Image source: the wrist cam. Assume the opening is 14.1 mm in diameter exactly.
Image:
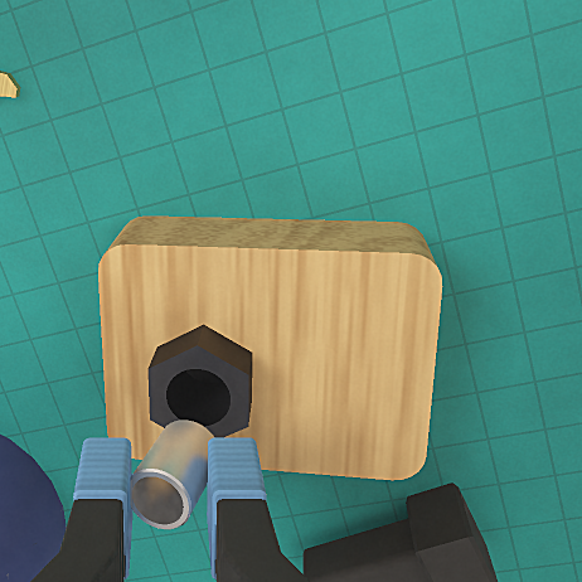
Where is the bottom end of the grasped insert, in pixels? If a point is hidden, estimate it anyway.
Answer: [189, 448]
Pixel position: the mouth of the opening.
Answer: [198, 398]
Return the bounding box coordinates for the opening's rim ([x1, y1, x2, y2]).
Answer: [166, 368, 230, 426]
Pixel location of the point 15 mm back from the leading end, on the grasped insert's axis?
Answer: [163, 491]
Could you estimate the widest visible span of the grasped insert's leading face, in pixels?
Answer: 64 px
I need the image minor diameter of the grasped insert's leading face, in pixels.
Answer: 50 px
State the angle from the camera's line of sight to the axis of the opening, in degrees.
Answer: 30.8 degrees
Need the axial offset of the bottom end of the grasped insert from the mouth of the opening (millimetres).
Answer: 11 mm
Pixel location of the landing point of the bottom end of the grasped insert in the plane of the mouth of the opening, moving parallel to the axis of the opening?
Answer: [196, 419]
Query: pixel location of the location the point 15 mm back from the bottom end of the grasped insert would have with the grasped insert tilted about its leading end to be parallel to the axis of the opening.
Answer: [178, 493]
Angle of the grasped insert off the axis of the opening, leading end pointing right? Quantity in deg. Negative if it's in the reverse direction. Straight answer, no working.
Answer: 10.7
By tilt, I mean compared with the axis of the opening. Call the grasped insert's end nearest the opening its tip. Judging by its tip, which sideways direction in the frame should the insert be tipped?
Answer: Left
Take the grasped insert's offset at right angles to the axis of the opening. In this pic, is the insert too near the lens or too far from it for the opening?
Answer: Too far
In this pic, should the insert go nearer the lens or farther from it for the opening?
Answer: Nearer
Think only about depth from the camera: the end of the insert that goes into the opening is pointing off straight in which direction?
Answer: Toward the camera
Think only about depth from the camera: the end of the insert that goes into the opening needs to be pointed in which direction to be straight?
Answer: Away from the camera
